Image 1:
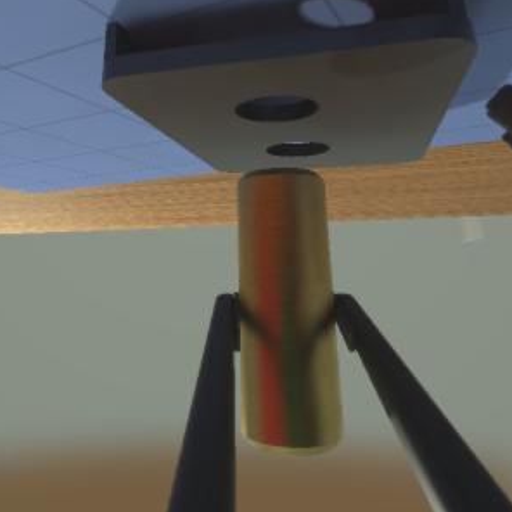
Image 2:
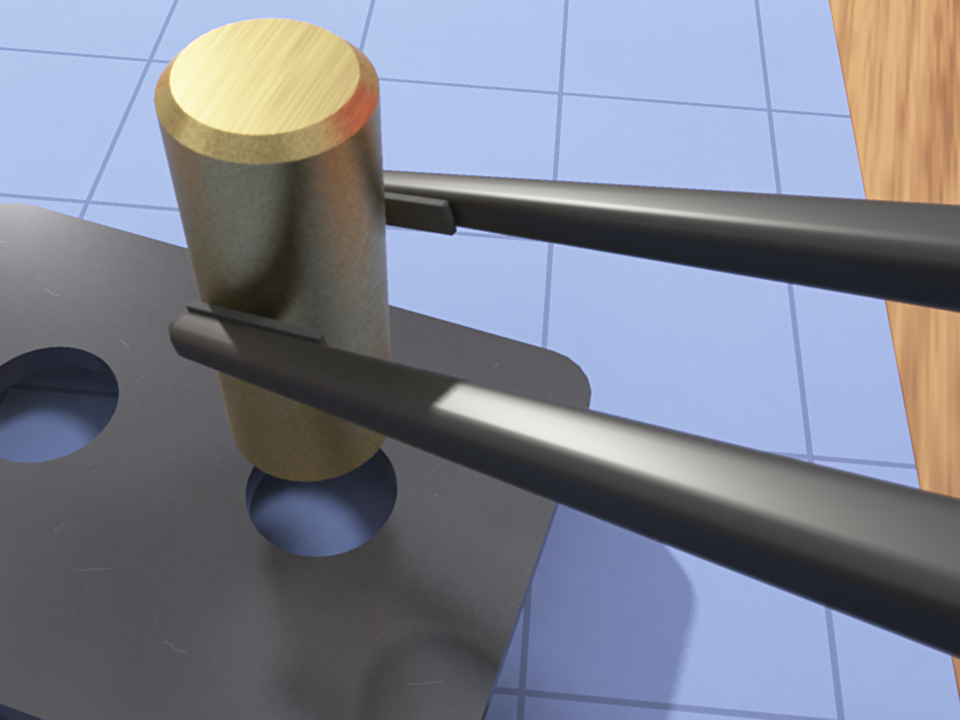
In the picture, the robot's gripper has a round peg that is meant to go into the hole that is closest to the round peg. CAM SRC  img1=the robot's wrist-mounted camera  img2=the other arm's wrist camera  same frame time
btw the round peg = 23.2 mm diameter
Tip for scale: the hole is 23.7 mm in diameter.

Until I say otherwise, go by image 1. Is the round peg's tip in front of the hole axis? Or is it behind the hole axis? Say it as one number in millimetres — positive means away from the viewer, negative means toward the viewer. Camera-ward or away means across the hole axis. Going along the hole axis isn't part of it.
-0.1
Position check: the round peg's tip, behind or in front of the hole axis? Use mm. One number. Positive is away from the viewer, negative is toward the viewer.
-0.1
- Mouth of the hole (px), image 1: (276, 110)
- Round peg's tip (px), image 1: (279, 174)
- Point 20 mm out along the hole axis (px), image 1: (280, 181)
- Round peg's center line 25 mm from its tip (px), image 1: (284, 273)
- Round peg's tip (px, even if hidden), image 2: (312, 420)
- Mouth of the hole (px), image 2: (321, 489)
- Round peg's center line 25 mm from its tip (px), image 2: (297, 305)
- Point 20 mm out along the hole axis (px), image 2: (311, 414)
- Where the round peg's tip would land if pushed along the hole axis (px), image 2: (322, 489)
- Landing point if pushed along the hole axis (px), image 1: (276, 109)
